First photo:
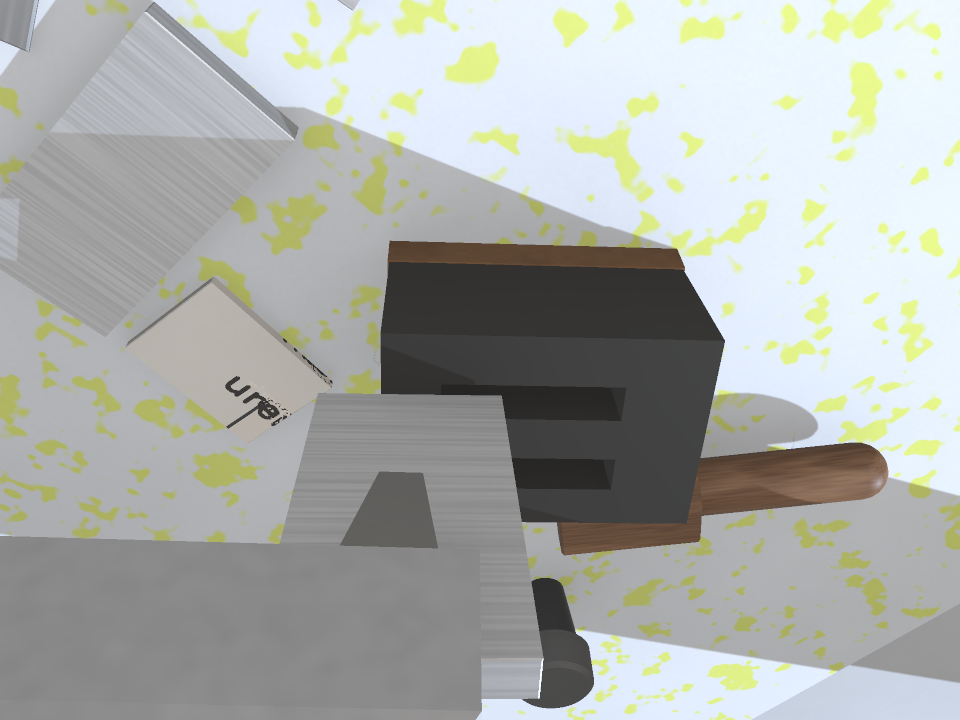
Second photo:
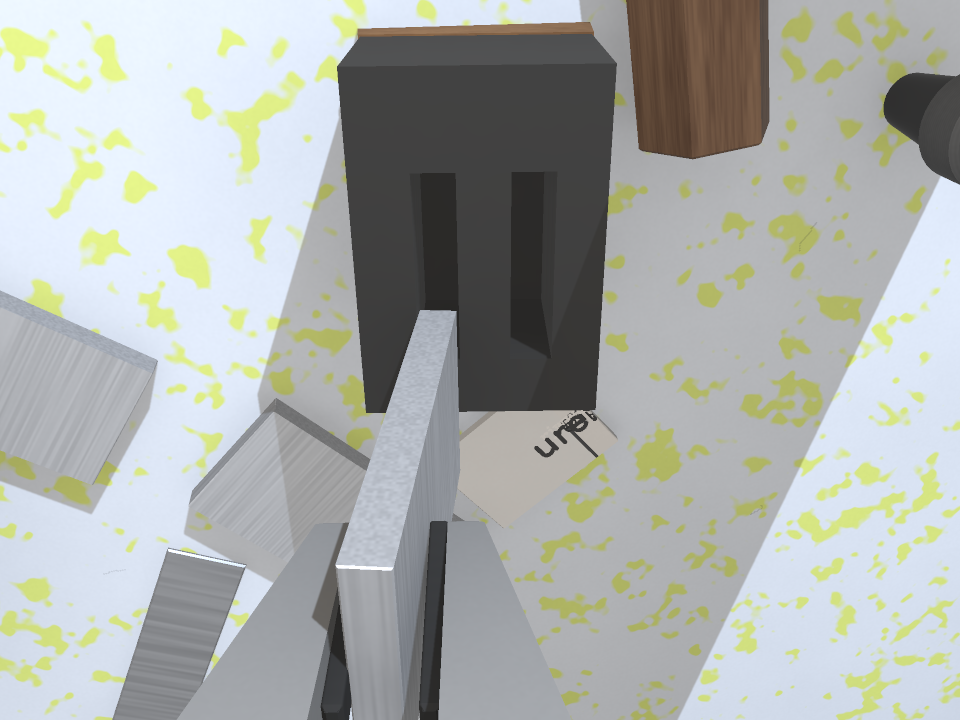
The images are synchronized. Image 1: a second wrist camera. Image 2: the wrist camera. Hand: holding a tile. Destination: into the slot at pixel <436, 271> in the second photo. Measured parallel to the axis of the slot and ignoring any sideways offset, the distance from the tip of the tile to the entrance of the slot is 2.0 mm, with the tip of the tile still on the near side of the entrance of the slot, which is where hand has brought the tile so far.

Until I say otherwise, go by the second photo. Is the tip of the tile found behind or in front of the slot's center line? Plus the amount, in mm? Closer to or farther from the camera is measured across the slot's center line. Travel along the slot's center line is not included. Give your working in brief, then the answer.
The second photo: tip at (441, 393), slot at (436, 271)
The first photo: tip at (410, 409), slot at (532, 402)
Let g be the gap along the axis, d the offset away from the second photo's camera, and s the offset to the right in the second photo
s ≈ 2.1 mm
In the second photo it looks 18.2 mm out along the axis: 0.38 g + 0.92 d - 0.02 s = 18.2
In the first photo it looks -2.1 mm out along the axis: 0.55 g - 0.26 d + 0.79 s = -2.1
Solving: g = 2.1 mm, d = 19.0 mm
Answer: 19.0 mm behind
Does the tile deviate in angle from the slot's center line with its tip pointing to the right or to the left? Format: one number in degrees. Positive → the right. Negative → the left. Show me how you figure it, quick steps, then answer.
Tip at (441, 393)
50 mm back along its center line: (383, 640)
If it were straight, that would be at (426, 643)
The difference has a component of 42.8 px to the left
At about 9.91 px/mm, that's 42.8 / 9.91 = 4.3 mm
Its rear end leans asin(4.3 / 50) = 5° that way, so its tip points to the right
Answer: +5
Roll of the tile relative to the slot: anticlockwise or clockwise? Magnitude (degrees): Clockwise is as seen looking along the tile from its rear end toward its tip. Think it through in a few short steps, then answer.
Across its tip, its midline runs from (424, 392) to (458, 393)
Matched to the slot, that would run from (424, 392) to (458, 393)
So it's rolled about 0°
Answer: 0°
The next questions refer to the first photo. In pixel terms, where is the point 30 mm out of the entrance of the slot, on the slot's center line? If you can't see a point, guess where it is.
(554, 531)
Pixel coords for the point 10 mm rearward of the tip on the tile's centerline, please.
(408, 442)
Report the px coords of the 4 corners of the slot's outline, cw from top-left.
(441, 384), (626, 387), (621, 420), (440, 418)
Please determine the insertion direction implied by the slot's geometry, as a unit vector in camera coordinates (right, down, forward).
[-0.04, -0.50, 0.87]
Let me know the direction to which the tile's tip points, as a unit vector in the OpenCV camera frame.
[-0.05, -0.42, 0.90]
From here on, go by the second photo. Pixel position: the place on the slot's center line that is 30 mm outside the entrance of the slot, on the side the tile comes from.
(426, 373)
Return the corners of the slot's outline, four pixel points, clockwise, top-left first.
(409, 173), (455, 172), (460, 359), (418, 360)
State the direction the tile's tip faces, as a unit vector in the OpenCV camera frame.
[0.08, -0.46, 0.88]
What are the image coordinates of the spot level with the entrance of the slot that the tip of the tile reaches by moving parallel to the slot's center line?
(441, 386)
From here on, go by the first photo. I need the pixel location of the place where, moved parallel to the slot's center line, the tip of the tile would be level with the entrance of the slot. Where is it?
(410, 401)
